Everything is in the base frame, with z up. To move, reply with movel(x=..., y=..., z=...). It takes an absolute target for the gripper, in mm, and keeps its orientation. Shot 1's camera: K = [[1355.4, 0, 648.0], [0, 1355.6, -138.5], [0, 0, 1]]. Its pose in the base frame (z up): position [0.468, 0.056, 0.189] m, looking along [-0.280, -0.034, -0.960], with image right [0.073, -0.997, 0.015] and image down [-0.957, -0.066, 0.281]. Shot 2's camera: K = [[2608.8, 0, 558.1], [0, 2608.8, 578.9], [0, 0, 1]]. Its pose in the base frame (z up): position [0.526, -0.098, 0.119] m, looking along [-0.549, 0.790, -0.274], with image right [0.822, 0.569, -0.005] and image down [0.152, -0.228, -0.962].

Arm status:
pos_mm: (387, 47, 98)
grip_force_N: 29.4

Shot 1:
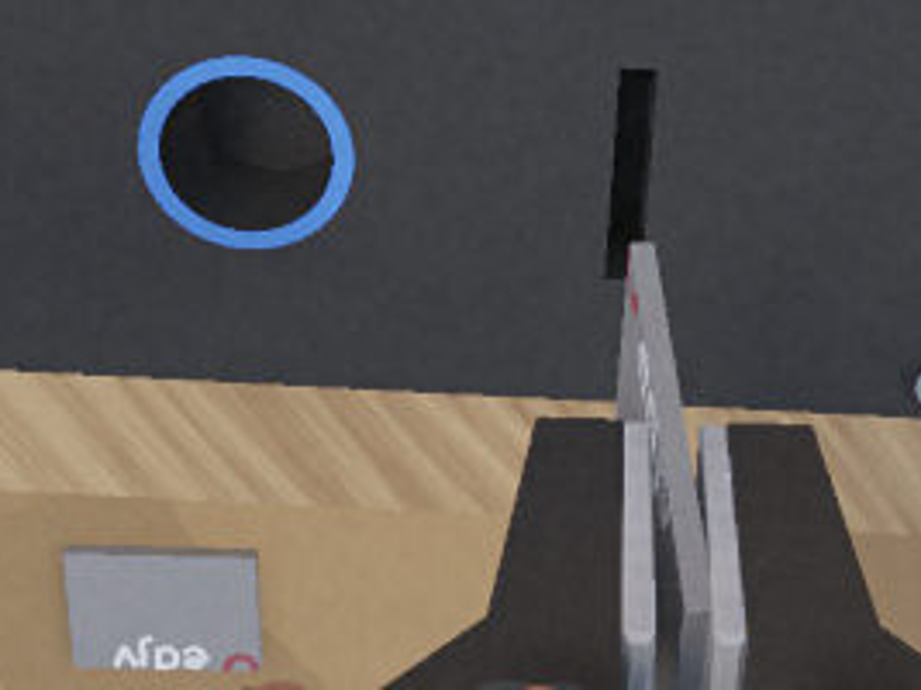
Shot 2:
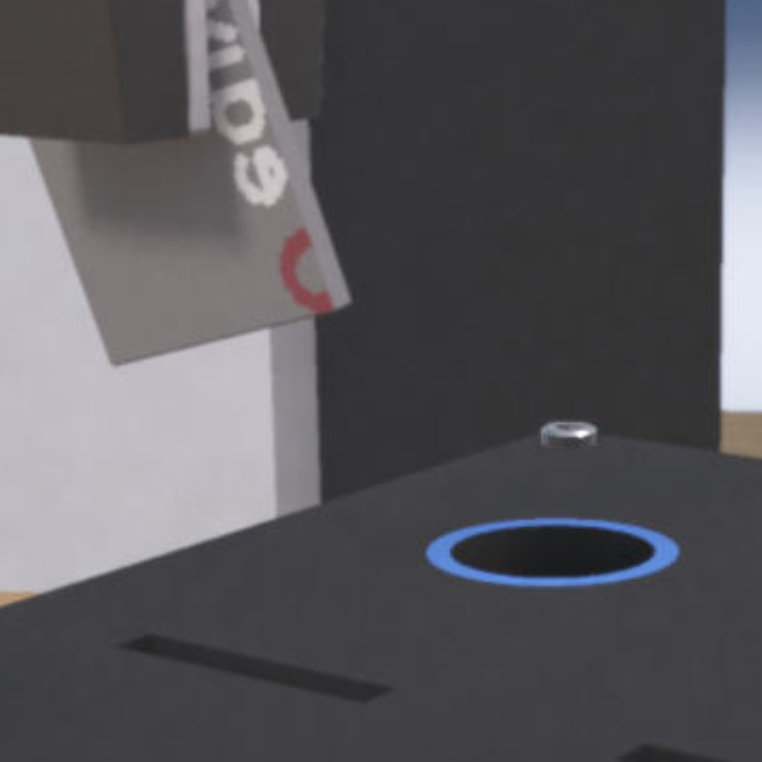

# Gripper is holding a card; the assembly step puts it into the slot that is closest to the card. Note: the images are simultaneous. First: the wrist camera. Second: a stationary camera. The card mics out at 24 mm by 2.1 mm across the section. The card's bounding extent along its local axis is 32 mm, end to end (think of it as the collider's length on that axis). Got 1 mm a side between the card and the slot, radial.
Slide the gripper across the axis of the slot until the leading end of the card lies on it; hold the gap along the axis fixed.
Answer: movel(x=388, y=47, z=98)
